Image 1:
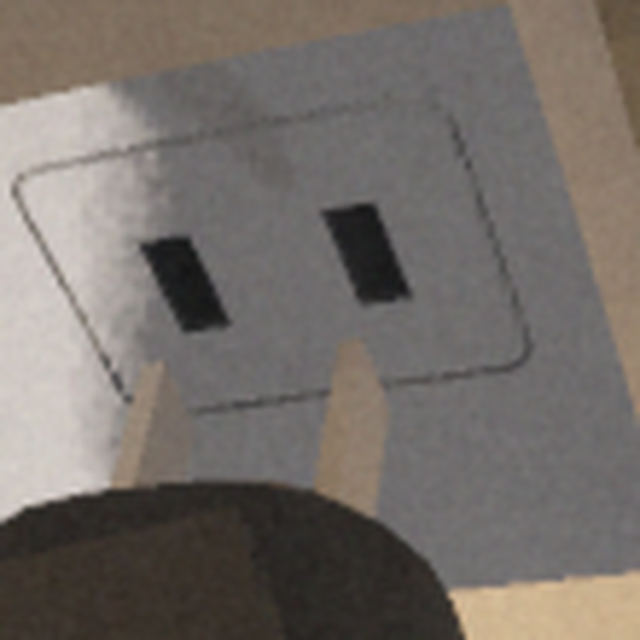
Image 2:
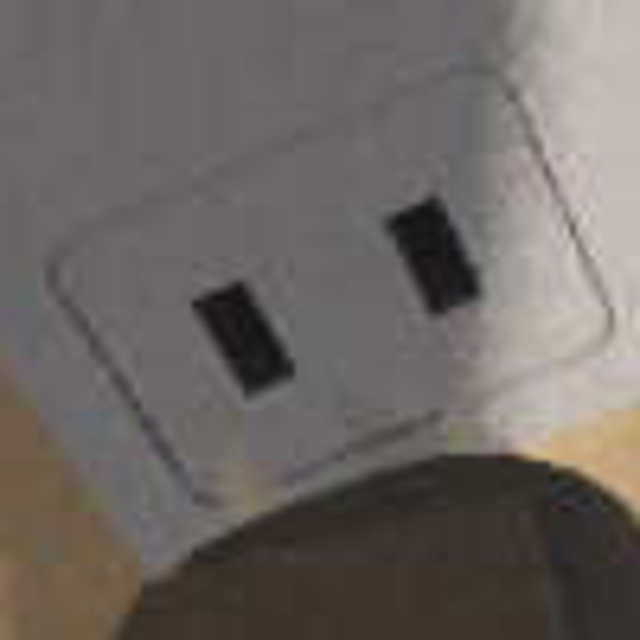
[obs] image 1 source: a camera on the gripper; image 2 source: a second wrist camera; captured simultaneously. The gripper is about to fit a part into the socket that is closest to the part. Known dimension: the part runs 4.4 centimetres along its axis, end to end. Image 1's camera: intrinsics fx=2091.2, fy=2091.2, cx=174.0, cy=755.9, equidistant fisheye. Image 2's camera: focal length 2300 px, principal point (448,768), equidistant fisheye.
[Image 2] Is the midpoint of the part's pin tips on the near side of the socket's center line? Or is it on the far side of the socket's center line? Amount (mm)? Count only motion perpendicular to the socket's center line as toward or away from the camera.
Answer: 0 mm
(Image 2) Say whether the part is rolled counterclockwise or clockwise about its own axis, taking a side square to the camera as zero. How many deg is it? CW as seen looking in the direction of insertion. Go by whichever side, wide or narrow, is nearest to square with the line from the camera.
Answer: counterclockwise, 11°
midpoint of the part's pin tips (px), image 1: (266,383)
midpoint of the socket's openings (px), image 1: (275,269)
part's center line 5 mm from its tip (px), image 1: (254,441)
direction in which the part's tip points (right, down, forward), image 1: [0.17, -0.81, 0.56]
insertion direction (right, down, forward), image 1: [0.17, -0.81, 0.56]
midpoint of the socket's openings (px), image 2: (339,298)
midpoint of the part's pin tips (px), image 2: (349,413)
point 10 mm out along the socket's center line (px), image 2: (363,399)
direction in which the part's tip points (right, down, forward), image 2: [-0.17, -0.73, 0.66]
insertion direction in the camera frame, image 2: [-0.17, -0.73, 0.66]
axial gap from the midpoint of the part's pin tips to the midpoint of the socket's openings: 11 mm
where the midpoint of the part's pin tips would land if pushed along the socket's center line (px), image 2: (324,304)
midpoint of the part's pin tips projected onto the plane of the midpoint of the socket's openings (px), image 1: (289,267)
